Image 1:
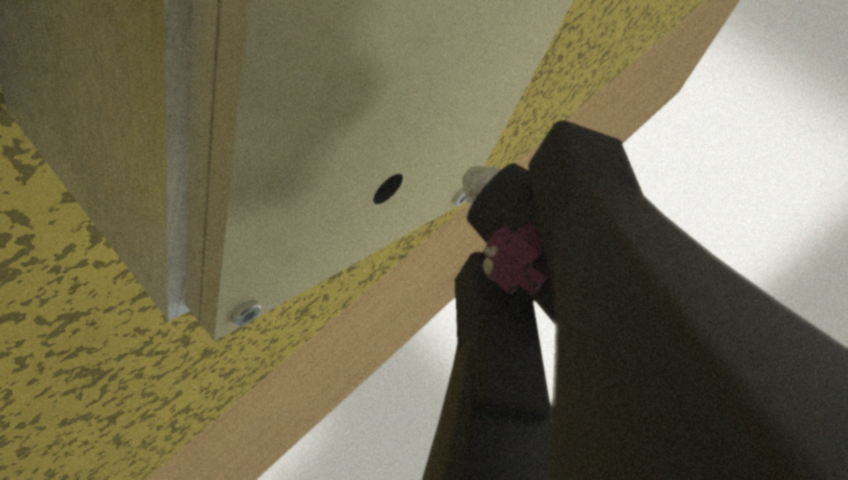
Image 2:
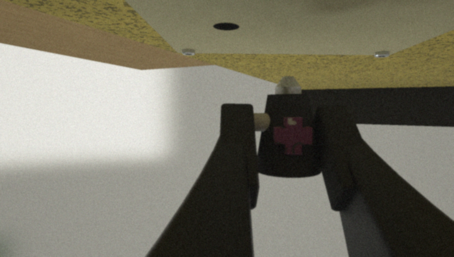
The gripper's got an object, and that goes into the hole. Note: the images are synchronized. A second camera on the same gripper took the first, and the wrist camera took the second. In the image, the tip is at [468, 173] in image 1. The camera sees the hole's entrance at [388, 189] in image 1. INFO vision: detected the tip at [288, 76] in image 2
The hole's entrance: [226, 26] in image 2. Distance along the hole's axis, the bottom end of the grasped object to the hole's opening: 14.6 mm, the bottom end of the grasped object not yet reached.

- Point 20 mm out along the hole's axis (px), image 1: [460, 258]
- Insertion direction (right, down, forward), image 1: [-0.68, -0.67, 0.30]
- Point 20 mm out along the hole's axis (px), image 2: [224, 95]
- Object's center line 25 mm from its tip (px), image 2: [287, 163]
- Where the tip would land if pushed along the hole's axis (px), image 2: [289, 24]
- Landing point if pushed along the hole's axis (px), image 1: [406, 118]
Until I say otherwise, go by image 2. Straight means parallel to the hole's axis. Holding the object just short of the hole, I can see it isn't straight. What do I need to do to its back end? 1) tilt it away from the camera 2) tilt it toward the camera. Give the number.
2
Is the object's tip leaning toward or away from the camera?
It's leaning toward the camera.
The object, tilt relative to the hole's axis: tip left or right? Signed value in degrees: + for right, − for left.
-1
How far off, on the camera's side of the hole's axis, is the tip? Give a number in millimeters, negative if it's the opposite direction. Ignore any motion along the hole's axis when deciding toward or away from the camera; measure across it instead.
2
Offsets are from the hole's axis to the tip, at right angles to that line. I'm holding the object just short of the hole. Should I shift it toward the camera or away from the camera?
I should shift it away from the camera.
